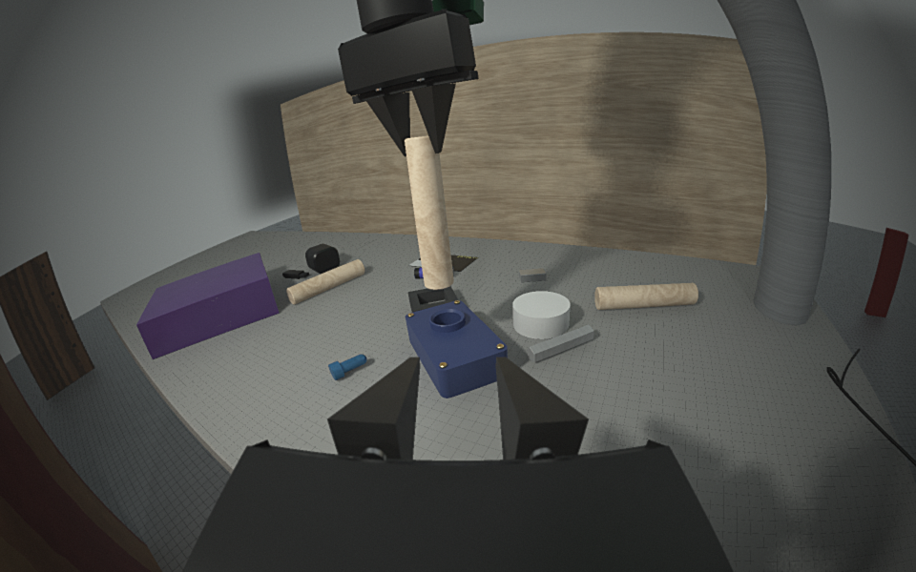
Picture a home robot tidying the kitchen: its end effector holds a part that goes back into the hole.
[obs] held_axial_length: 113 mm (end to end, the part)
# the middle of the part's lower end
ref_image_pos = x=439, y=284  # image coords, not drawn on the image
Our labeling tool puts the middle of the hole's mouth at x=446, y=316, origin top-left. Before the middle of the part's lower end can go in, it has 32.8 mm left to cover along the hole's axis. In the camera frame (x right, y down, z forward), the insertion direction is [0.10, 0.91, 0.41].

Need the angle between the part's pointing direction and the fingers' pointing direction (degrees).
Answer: 7
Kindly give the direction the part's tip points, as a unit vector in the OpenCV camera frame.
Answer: [0.10, 0.91, 0.41]
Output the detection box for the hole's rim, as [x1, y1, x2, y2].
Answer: [433, 310, 460, 323]
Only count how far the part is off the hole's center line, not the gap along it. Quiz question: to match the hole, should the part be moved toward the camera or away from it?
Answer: Away from it
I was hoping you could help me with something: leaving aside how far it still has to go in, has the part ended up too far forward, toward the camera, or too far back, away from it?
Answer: forward
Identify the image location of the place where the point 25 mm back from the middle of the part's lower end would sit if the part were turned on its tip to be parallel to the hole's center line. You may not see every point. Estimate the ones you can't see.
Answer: x=435, y=254
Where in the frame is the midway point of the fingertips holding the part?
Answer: x=422, y=154
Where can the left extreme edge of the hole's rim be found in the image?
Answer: x=433, y=318
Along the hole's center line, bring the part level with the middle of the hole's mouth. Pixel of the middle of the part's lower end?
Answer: x=444, y=320
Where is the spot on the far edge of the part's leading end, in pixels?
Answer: x=438, y=278
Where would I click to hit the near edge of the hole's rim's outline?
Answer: x=447, y=323
